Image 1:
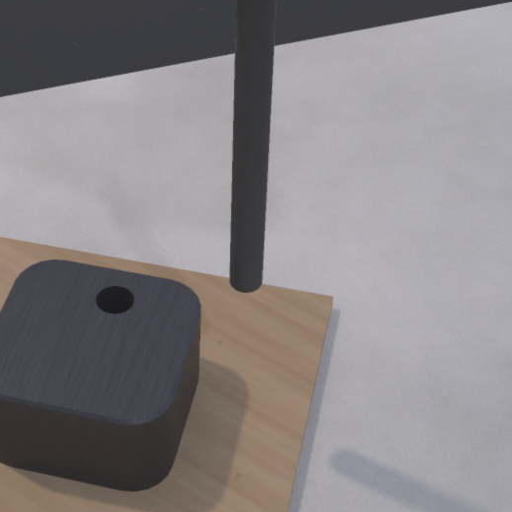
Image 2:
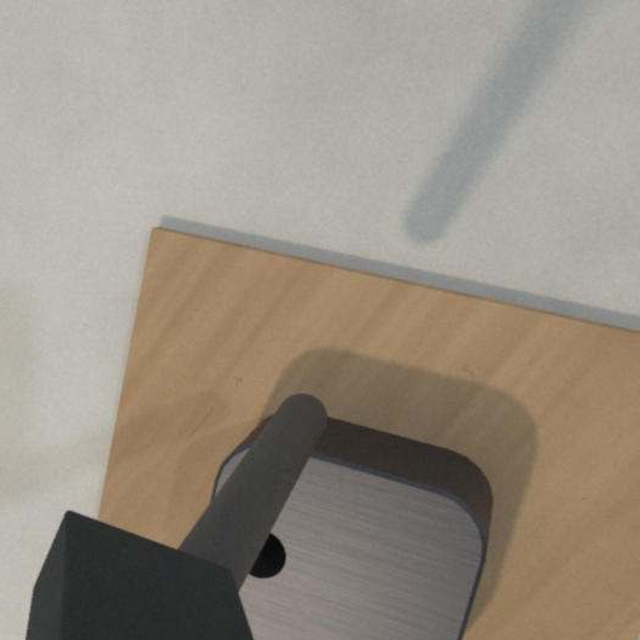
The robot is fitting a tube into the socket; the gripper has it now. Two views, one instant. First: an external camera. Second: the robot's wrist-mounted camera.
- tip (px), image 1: [245, 280]
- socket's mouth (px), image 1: [115, 299]
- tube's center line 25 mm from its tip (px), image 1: [248, 204]
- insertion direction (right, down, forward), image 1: [0.01, 0.74, 0.67]
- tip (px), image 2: [302, 416]
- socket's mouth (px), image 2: [260, 553]
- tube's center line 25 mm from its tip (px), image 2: [274, 461]
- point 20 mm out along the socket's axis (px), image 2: [232, 594]
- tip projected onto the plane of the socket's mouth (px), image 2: [324, 391]
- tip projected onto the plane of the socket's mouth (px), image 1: [242, 337]

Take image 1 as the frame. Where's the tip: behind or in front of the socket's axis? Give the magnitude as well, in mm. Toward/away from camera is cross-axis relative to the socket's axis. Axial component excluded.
12.0 mm in front

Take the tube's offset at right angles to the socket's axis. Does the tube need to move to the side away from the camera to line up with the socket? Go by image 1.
Yes

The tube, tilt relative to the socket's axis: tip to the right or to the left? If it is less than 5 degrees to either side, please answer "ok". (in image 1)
ok

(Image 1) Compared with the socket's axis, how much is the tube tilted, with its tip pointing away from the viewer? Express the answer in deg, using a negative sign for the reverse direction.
2.3

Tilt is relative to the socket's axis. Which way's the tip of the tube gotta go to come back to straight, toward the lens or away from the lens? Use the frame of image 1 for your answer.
Toward

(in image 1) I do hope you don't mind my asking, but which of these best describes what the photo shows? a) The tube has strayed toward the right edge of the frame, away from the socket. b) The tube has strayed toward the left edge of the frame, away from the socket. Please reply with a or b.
a

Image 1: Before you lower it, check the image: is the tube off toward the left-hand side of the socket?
No
